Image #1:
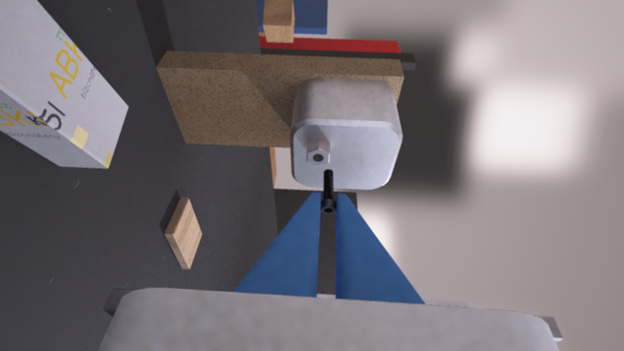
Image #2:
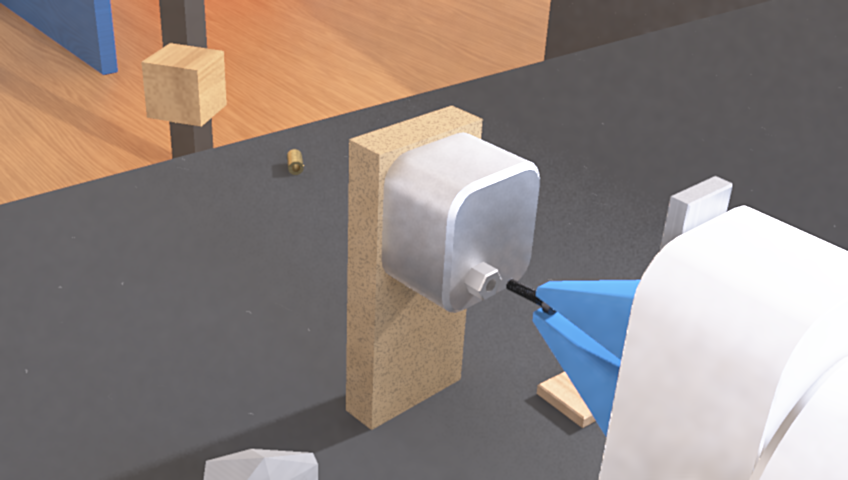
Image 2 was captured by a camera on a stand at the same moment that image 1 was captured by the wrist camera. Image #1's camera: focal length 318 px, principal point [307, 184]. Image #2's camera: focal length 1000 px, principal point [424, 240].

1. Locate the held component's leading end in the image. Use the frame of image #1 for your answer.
[328, 171]
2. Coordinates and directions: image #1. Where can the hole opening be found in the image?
[318, 158]
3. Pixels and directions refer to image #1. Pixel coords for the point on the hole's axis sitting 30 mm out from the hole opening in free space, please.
[315, 218]
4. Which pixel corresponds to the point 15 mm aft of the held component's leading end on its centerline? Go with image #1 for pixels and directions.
[328, 203]
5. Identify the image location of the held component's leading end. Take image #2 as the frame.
[509, 283]
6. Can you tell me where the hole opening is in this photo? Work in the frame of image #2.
[490, 285]
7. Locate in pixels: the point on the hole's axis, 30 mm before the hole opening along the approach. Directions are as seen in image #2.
[562, 326]
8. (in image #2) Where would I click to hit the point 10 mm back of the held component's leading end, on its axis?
[534, 296]
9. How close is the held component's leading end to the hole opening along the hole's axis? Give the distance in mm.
7.6 mm
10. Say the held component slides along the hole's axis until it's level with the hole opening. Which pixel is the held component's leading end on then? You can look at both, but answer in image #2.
[491, 274]
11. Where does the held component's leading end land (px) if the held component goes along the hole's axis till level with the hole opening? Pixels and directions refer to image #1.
[328, 158]
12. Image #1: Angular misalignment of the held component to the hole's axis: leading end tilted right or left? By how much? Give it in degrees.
left, 1 degree
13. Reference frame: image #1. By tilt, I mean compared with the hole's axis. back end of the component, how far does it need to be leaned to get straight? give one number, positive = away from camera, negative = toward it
-3°
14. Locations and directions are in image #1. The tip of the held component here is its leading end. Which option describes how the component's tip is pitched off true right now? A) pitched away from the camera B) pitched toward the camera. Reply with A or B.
B
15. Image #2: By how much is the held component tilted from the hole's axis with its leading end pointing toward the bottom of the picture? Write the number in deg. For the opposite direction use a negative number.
2
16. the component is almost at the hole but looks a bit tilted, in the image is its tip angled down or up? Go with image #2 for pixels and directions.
its tip is angled down.
